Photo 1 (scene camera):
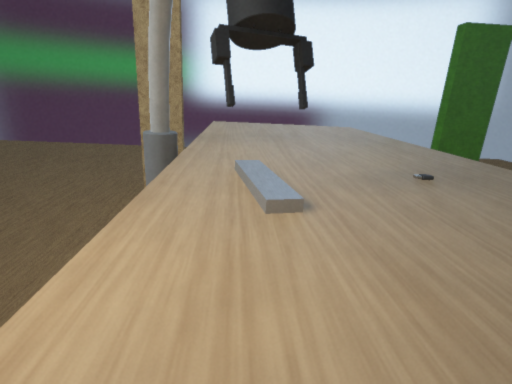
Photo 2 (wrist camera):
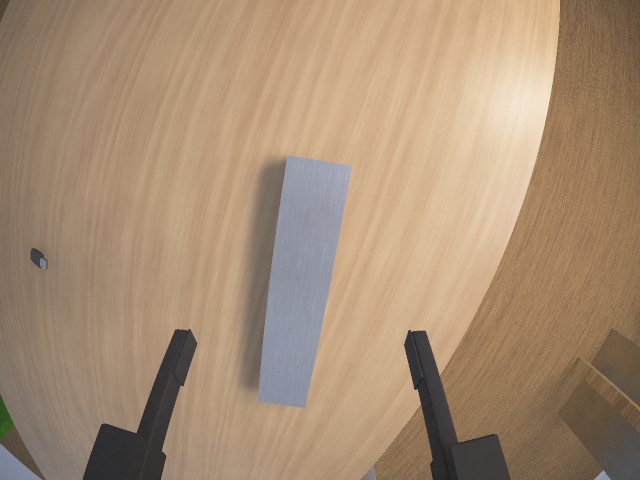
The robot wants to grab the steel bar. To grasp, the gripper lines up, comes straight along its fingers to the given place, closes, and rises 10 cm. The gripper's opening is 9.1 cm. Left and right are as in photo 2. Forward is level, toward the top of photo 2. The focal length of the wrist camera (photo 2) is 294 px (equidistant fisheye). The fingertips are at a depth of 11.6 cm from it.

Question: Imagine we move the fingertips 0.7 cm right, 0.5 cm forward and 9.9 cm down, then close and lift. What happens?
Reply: It swings in the fingers, since they grip too far from its center of mass.
